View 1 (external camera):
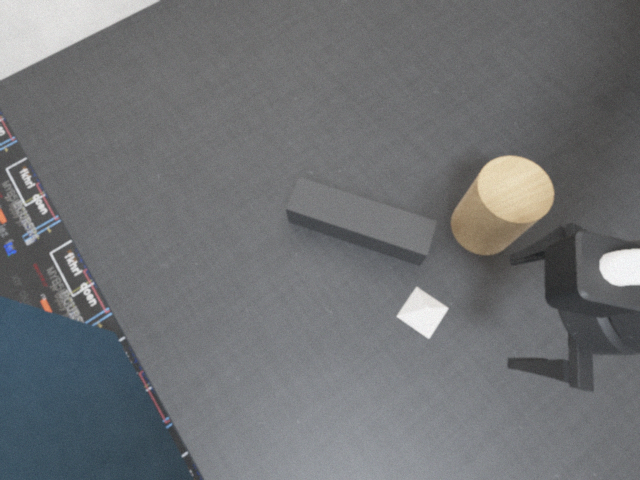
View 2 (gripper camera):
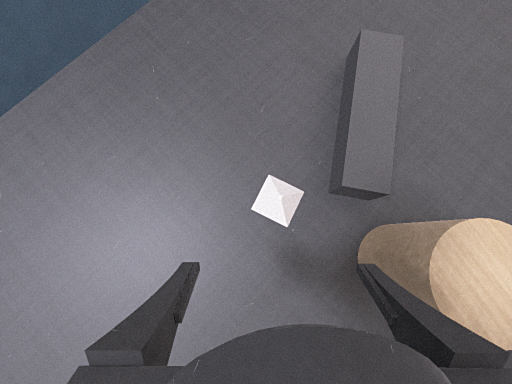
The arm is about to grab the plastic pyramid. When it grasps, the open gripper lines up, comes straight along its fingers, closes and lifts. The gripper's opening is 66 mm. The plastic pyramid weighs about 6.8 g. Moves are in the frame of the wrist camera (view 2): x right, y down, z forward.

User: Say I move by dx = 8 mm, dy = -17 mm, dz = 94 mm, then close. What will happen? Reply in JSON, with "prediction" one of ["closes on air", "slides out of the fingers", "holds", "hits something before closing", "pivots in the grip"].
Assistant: {"prediction": "slides out of the fingers"}

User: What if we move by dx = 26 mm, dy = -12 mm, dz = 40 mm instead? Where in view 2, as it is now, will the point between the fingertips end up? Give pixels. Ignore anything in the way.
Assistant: (315, 224)

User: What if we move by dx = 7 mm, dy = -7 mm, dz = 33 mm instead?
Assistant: (285, 234)

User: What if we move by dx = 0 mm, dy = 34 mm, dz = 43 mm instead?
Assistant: (271, 300)

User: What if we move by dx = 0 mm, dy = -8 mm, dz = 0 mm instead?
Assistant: (278, 247)
